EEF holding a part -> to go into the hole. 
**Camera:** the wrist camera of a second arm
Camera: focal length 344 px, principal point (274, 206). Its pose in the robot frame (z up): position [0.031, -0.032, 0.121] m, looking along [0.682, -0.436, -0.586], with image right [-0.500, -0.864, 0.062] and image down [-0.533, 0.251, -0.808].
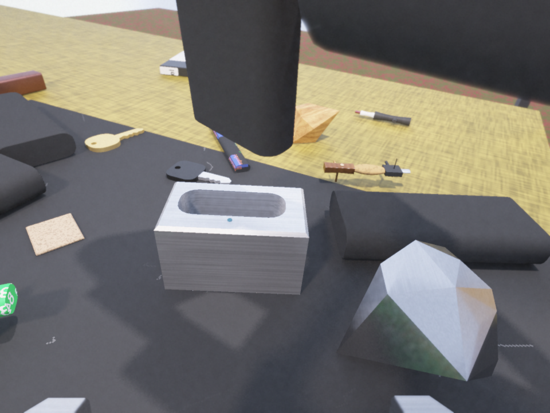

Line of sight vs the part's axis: 58 degrees
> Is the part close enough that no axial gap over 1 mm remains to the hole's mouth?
No
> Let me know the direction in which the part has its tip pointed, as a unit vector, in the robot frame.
[0.11, -0.11, -0.99]
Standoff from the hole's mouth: 31.3 mm
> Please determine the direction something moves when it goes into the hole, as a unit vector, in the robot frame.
[0.00, 0.00, -1.00]
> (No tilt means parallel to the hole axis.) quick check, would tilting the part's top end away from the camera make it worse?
no
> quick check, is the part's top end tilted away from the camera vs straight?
no
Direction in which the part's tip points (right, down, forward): [-0.02, 0.71, 0.70]
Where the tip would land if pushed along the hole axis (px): (241, 194)
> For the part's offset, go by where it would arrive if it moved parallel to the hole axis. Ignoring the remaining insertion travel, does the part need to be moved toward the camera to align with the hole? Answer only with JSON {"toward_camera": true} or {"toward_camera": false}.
{"toward_camera": true}
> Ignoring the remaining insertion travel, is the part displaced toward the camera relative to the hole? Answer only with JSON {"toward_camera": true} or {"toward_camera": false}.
{"toward_camera": false}
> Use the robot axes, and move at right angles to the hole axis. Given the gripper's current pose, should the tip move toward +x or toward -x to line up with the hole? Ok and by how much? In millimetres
-x, 4.0 mm
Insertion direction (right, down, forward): [-0.06, 0.81, 0.59]
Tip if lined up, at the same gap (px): (231, 134)
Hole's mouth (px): (232, 202)
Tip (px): (241, 128)
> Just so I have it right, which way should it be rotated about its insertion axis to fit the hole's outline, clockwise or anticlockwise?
Anticlockwise
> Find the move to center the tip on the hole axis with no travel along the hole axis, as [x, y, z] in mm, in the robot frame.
[-4.0, 6.0, 0.0]
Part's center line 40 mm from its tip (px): (235, 15)
